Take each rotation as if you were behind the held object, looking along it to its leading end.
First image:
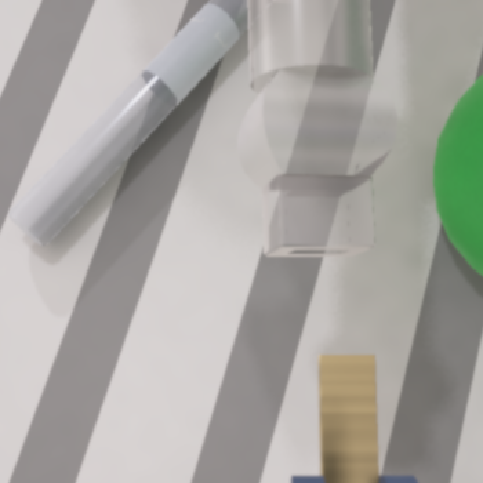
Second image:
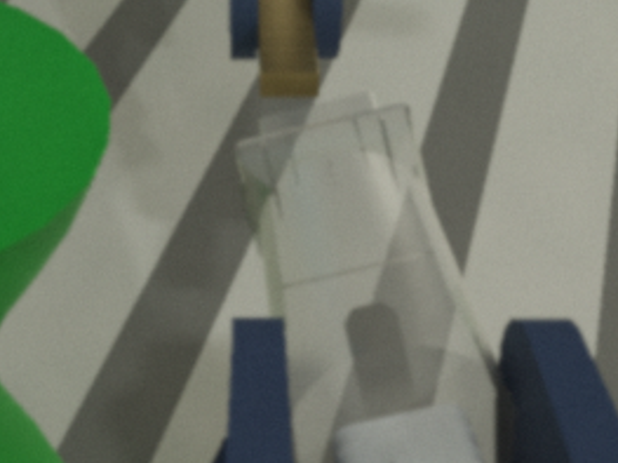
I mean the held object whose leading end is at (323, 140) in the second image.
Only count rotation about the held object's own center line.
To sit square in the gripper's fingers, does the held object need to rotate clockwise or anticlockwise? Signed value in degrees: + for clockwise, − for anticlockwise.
14
